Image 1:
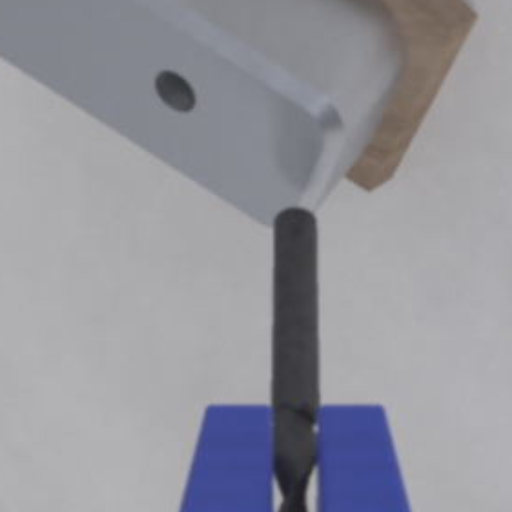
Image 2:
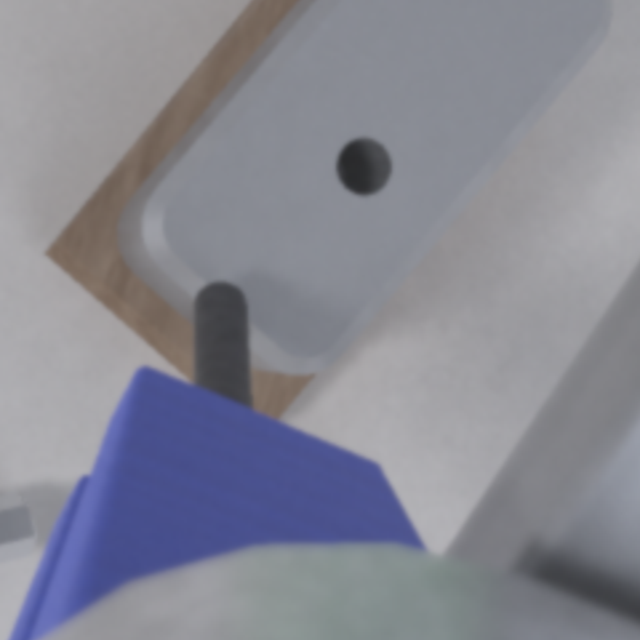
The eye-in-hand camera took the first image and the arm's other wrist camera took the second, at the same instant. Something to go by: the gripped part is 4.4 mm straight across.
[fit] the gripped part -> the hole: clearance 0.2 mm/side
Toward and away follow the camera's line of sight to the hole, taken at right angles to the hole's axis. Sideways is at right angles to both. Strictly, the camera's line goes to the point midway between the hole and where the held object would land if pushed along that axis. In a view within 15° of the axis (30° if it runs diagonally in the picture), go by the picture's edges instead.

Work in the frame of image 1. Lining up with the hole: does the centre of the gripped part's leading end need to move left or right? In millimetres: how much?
left, 17.2 mm
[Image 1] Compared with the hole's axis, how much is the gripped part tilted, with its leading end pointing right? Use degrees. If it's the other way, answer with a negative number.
-23
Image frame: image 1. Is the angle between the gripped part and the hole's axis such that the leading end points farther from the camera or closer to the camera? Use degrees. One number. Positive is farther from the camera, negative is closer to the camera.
17
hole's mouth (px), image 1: (175, 91)
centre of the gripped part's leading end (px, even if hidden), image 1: (295, 220)
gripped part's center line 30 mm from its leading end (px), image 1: (295, 463)
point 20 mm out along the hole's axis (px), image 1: (58, 213)
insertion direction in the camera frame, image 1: [0.48, -0.70, 0.53]
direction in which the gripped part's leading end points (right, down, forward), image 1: [0.00, -0.78, 0.62]
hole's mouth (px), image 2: (364, 166)
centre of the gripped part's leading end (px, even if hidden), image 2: (220, 303)
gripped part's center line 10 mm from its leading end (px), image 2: (222, 361)
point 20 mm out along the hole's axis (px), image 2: (442, 143)
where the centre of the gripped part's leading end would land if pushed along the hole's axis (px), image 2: (211, 303)
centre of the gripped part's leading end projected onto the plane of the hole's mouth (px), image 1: (312, 198)
